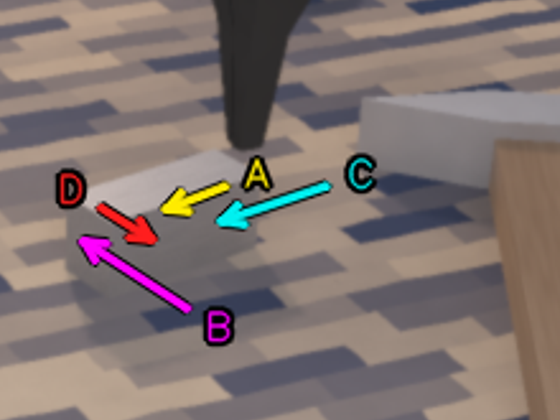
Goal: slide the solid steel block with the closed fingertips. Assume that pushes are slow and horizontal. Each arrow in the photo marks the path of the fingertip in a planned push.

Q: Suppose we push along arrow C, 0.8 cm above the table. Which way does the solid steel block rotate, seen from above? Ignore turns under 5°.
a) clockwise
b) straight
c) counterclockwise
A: b
